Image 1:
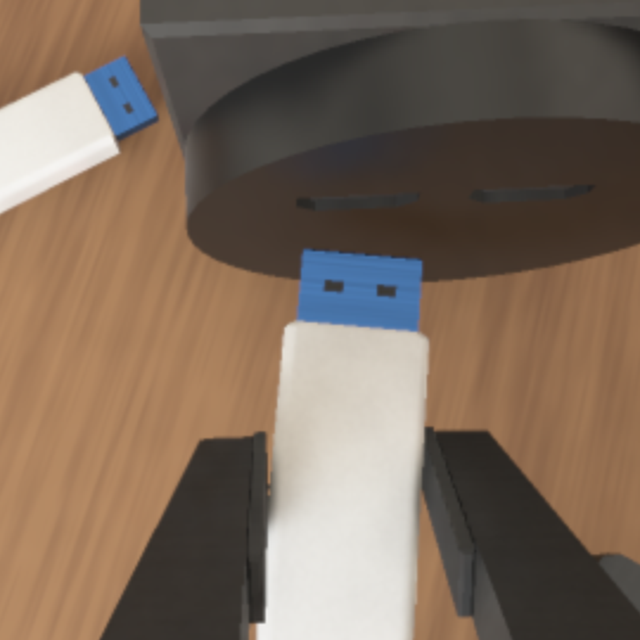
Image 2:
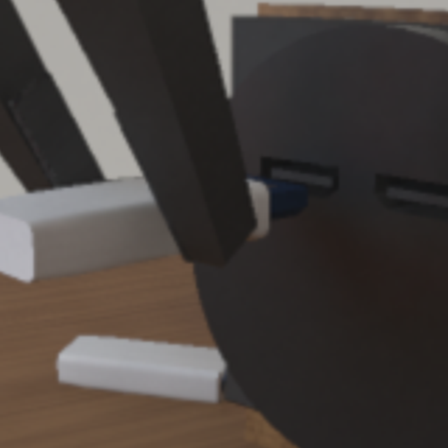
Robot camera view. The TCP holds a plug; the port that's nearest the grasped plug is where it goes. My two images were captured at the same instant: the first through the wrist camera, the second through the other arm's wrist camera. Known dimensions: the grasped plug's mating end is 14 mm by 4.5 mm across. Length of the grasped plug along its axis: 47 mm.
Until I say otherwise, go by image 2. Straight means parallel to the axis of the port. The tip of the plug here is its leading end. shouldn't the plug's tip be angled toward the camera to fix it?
no
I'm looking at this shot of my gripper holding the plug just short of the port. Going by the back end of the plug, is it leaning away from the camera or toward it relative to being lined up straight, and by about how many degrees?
Away from the camera, 8°
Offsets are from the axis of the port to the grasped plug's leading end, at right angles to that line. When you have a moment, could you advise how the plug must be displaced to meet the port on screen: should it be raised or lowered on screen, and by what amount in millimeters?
Raised, 1.7 mm
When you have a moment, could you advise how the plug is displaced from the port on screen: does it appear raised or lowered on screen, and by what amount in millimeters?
Lowered, 1.7 mm
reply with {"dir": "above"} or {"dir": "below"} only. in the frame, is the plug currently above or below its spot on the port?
{"dir": "below"}
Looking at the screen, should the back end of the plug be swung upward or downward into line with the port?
downward
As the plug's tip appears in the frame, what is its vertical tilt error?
Tip tilted down
